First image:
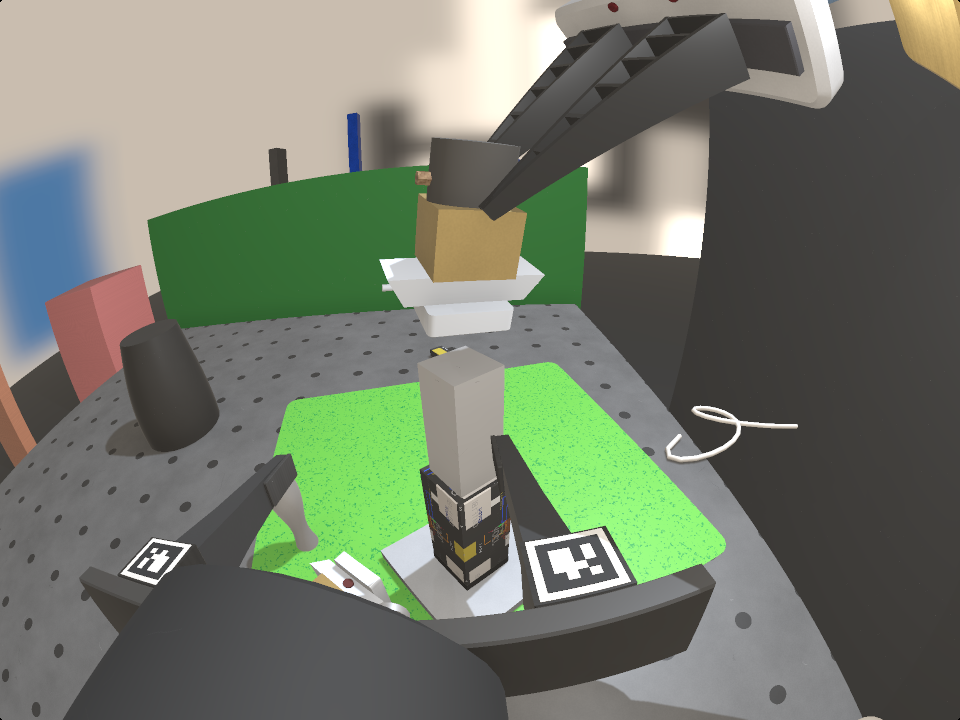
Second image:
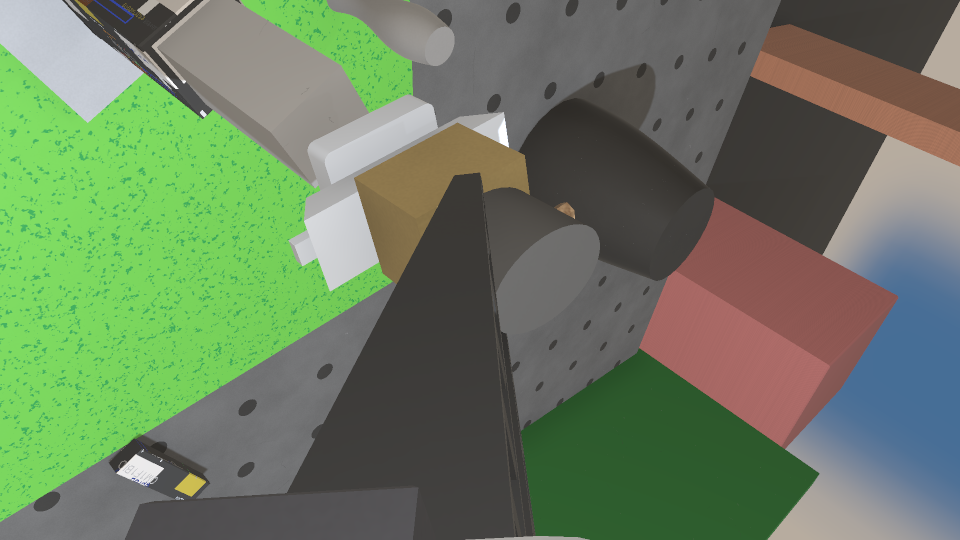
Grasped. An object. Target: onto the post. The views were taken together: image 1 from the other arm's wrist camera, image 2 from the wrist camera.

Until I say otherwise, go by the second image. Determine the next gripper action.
Swing the object's back end 2° down in the image and 11° farther from the camera, pivoting on its leading end. Turn it 19° counterclockwise, as seen from its back end. Move the object 1.9 mm up in the image and 1.6 mm closer to the camera. Then guide it straight on.
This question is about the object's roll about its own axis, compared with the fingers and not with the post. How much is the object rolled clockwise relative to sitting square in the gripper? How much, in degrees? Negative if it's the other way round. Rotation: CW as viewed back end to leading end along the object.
0
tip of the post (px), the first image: (460, 364)
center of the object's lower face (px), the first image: (457, 313)
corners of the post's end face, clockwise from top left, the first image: (417, 363), (465, 345), (504, 365), (454, 386)
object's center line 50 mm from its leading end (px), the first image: (472, 182)
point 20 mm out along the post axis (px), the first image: (458, 317)
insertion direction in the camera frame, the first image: [0.02, 0.89, 0.45]
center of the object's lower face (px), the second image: (375, 171)
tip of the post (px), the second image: (327, 129)
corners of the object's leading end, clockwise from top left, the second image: (304, 144), (412, 91), (435, 194), (340, 249)
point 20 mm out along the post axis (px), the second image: (374, 162)
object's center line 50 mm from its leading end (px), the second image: (501, 250)
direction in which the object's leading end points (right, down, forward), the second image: [-0.63, -0.42, 0.65]
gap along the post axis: 20.7 mm
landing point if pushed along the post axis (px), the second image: (327, 137)
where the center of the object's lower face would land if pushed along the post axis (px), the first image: (459, 361)
